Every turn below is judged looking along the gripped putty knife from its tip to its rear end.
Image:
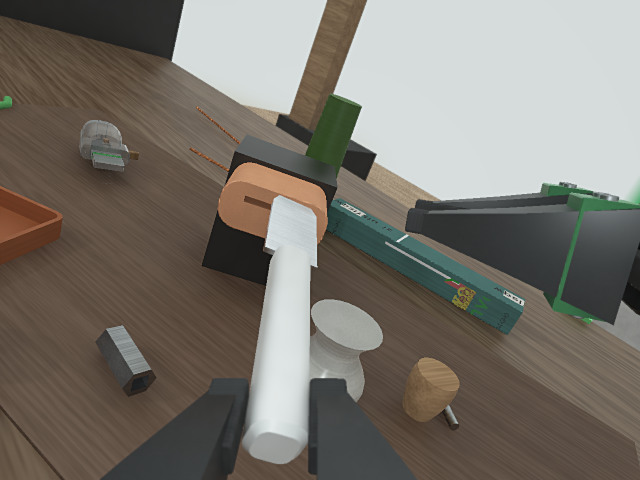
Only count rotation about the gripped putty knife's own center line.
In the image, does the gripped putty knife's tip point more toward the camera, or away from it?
away

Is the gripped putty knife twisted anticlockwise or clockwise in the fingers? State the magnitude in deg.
anticlockwise, 26 degrees
